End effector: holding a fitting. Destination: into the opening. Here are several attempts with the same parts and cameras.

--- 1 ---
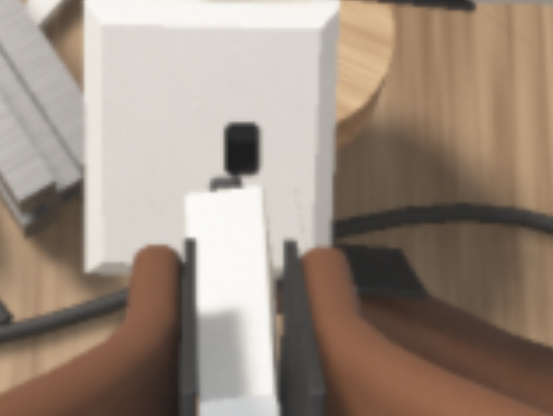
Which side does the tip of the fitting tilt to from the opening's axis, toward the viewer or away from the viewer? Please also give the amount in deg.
Away, 3 deg
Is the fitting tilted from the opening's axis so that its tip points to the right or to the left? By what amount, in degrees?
Left, 2 deg
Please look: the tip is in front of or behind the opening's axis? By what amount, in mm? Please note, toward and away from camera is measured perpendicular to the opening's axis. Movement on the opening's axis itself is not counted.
Behind, 0.8 mm

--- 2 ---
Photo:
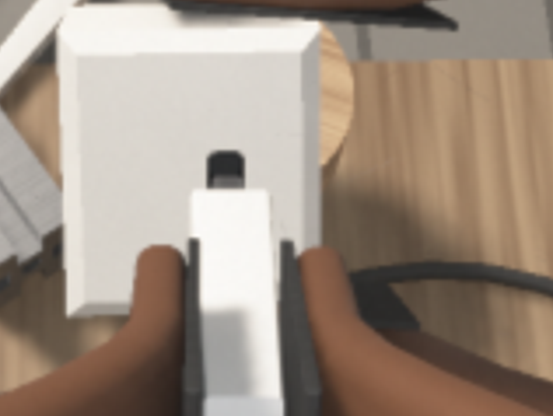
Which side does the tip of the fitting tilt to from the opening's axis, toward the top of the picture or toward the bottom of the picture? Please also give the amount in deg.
0 deg
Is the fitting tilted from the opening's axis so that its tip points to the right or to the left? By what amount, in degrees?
0 deg
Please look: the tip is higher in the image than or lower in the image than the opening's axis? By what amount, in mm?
0.0 mm

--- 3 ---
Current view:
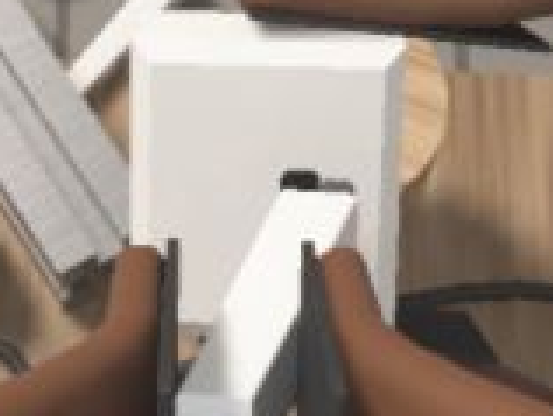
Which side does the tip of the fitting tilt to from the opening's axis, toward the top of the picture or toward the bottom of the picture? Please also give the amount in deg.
0 deg
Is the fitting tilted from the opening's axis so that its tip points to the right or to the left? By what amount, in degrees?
Right, 8 deg
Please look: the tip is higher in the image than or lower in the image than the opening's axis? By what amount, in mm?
0.0 mm

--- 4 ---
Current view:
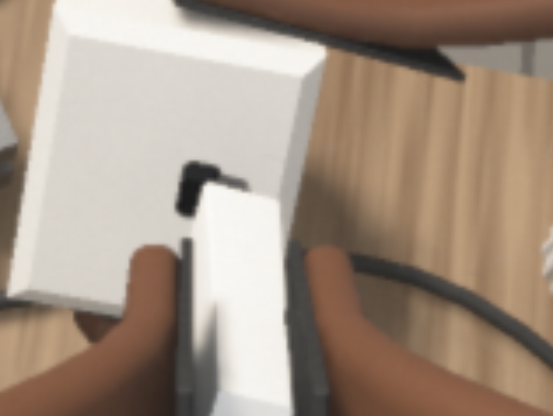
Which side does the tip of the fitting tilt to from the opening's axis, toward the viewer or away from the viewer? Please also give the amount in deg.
Away, 3 deg
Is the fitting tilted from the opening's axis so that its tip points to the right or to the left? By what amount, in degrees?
Left, 1 deg
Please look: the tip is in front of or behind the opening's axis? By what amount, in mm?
Behind, 0.7 mm

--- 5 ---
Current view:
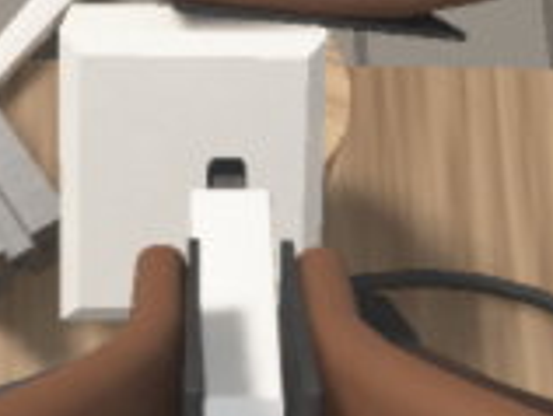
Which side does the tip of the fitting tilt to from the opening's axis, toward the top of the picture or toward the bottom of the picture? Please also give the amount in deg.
0 deg
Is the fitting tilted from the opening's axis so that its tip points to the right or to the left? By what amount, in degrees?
0 deg
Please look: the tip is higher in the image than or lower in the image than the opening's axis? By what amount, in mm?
0.0 mm

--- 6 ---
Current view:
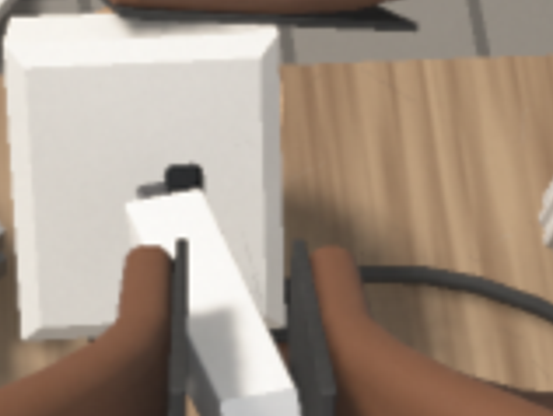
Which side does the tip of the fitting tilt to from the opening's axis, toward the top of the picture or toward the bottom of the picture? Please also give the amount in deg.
0 deg
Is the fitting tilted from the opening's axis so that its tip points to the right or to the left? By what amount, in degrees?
Left, 5 deg
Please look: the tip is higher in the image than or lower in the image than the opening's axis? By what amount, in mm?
Lower, 1.0 mm

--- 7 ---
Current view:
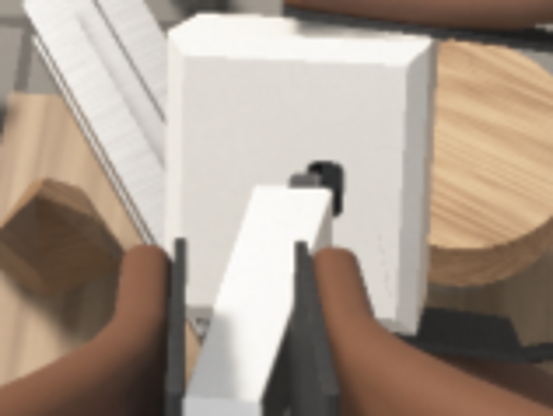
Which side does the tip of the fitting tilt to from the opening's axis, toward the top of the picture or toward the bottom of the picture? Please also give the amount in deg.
Up, 3 deg
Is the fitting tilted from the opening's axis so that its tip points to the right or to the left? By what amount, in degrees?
Left, 2 deg
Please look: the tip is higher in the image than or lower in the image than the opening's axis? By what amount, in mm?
Higher, 0.9 mm
